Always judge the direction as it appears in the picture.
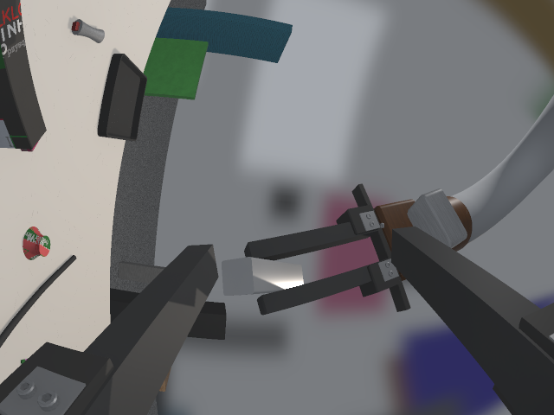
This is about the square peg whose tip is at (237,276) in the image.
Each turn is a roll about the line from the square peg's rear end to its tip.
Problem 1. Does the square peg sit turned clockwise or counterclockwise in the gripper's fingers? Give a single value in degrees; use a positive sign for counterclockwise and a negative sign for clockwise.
-11

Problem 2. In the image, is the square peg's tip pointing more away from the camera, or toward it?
toward
